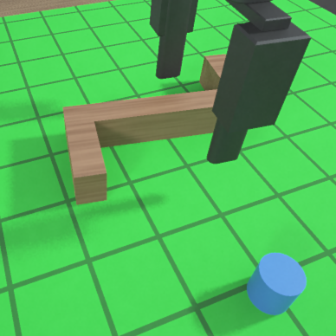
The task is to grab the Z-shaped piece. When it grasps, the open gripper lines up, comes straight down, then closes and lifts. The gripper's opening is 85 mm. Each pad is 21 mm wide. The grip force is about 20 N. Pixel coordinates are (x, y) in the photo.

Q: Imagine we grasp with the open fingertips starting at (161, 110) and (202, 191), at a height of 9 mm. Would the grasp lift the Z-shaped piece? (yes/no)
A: yes
